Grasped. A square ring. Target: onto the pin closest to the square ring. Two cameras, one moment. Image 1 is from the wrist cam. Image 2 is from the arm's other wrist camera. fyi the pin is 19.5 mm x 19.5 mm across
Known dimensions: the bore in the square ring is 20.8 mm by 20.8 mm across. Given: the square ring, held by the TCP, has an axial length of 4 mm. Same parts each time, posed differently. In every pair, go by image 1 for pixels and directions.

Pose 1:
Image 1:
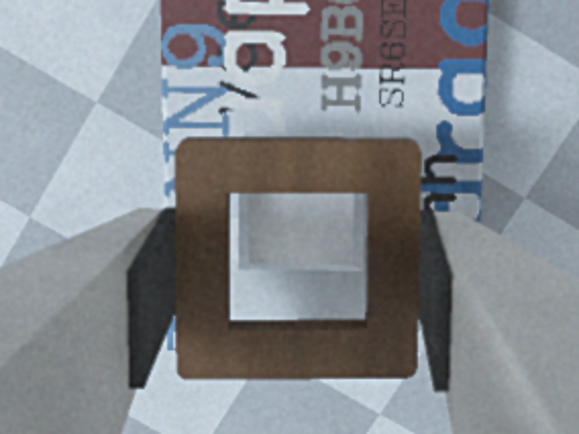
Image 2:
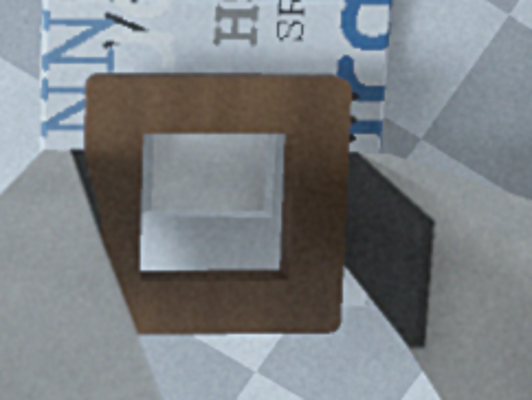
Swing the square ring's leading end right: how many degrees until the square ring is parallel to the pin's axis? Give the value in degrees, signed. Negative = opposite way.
2

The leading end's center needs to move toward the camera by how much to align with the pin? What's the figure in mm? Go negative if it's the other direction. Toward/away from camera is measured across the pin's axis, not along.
5

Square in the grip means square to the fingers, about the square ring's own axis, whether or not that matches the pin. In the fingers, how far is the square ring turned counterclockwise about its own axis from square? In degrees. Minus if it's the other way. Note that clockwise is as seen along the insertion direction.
0

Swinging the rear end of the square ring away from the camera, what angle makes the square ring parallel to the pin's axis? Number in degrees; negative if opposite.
5
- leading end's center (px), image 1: (298, 253)

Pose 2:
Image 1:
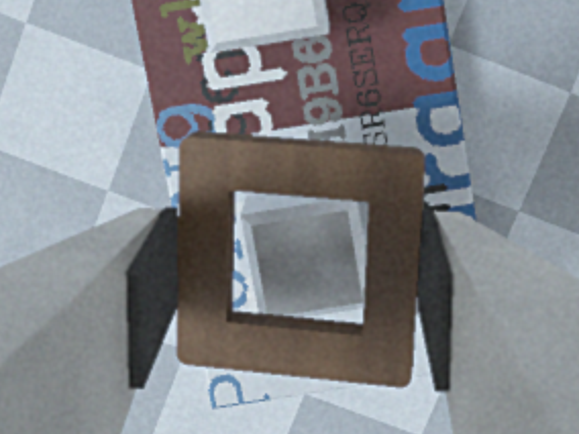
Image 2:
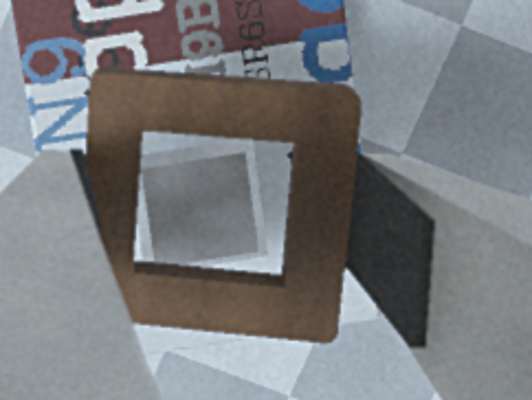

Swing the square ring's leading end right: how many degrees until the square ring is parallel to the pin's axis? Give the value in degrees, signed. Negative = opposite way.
-8

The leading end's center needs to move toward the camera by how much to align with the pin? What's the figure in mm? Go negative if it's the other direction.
-6

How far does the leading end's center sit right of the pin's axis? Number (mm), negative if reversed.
-1

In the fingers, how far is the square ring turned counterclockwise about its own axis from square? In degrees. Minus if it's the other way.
-2

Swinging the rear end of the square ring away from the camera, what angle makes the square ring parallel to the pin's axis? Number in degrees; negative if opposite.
-2
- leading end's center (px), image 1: (300, 253)

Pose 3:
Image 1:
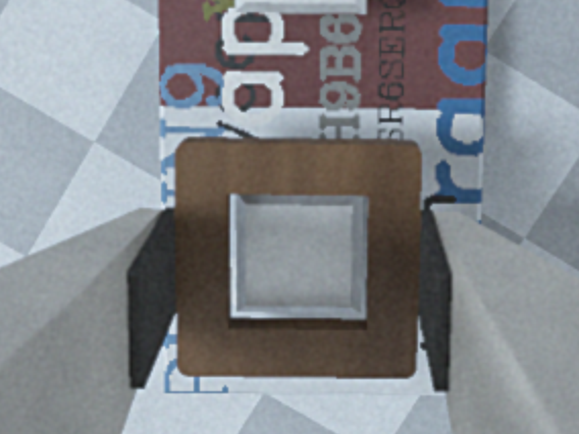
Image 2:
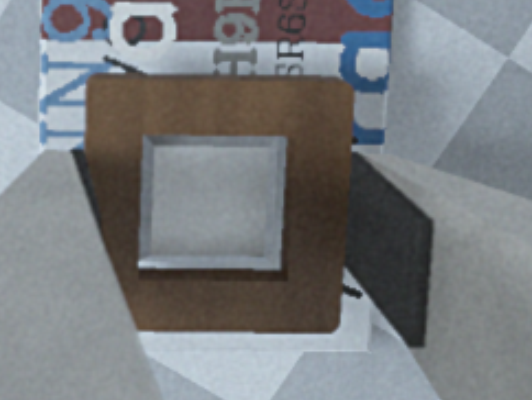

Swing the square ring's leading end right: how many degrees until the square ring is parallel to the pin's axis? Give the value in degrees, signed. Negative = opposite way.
0

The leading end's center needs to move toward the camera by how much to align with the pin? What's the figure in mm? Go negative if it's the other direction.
-1

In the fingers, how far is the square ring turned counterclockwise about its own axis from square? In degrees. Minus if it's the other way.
0

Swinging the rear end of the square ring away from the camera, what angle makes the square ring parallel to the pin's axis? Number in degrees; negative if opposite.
0
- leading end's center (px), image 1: (298, 253)
